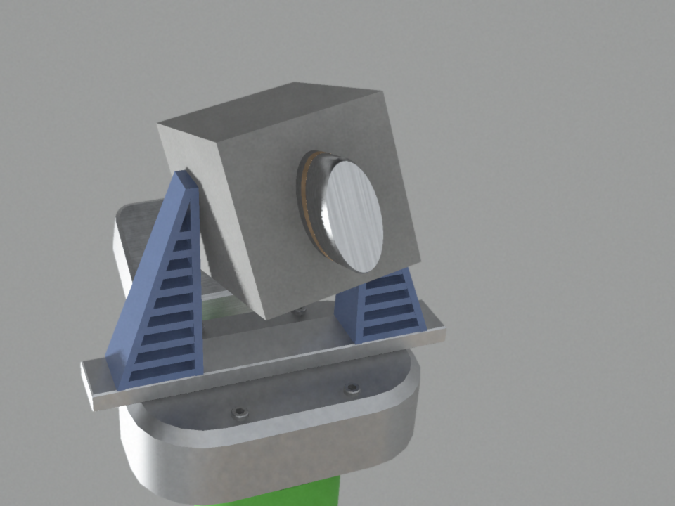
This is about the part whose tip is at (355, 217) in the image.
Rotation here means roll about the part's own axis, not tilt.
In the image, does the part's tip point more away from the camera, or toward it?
Toward
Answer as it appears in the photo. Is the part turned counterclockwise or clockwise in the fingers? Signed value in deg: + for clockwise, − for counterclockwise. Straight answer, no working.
-11
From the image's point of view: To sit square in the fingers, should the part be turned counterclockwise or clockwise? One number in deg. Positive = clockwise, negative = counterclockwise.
+11
